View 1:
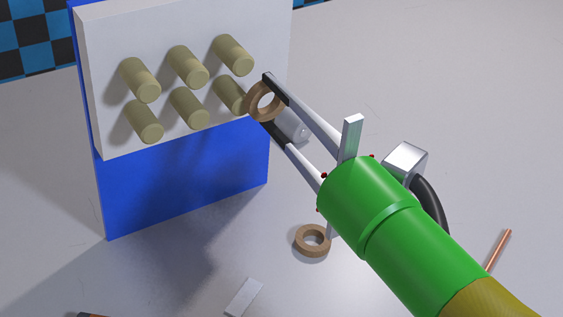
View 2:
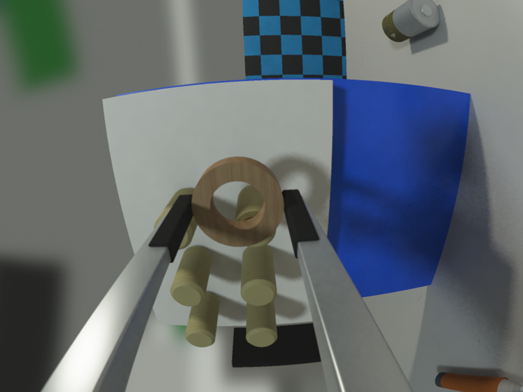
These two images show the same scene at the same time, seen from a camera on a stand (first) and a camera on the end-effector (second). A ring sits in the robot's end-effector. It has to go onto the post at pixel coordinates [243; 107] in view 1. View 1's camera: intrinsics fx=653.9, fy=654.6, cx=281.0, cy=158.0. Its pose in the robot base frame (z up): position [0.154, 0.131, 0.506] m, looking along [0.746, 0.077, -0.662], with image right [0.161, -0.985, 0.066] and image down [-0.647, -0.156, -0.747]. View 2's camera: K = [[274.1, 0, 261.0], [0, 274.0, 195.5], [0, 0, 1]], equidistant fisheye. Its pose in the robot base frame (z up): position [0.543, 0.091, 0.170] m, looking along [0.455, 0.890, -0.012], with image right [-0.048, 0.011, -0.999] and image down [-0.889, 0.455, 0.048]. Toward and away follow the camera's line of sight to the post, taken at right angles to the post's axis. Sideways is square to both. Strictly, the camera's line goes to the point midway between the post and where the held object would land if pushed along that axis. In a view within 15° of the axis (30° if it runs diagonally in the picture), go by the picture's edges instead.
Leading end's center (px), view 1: x=263, y=97
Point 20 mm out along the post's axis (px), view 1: x=255, y=121
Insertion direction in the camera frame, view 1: [-0.52, -0.59, 0.62]
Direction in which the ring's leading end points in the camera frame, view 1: [-0.52, -0.59, 0.62]
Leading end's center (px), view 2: x=238, y=198
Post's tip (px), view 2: x=255, y=232
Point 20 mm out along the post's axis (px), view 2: x=255, y=256
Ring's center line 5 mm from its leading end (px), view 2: x=238, y=202
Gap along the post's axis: 1.6 mm
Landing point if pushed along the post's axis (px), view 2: x=238, y=196
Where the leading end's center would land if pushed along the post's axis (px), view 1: x=262, y=96

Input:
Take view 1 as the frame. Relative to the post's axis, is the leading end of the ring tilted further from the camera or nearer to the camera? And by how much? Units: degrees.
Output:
0°

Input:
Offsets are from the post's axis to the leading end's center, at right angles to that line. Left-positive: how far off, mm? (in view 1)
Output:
-18.5 mm

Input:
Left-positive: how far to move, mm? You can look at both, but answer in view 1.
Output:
18.5 mm
